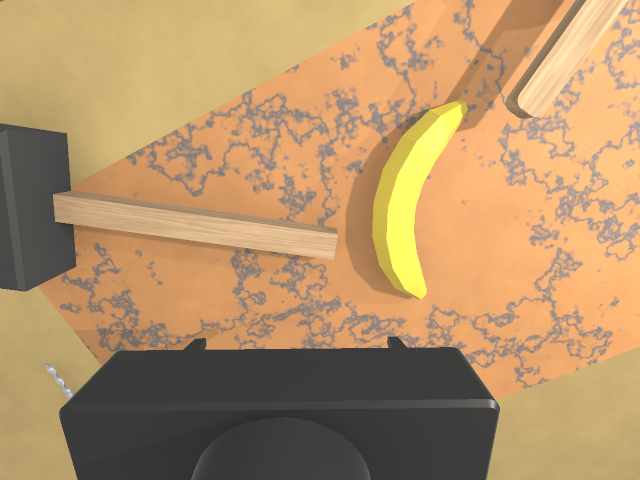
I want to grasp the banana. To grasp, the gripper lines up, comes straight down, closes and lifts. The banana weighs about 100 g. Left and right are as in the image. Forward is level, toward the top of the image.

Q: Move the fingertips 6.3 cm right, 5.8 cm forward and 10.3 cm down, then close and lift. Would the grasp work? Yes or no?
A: Yes

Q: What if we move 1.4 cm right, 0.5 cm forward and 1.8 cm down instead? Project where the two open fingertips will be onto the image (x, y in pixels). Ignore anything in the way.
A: (237, 316) and (404, 315)

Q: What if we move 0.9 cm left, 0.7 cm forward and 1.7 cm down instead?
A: (199, 315) and (368, 314)

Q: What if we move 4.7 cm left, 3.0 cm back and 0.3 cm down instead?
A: (135, 383) and (306, 381)

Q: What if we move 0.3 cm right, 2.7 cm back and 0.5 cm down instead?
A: (218, 374) and (387, 372)

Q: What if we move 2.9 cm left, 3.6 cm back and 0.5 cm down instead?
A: (168, 387) and (335, 385)

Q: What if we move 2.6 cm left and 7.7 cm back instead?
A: (177, 447) and (339, 445)

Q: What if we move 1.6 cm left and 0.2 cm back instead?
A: (177, 344) and (358, 342)

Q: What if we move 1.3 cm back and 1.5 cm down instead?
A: (216, 344) and (380, 343)
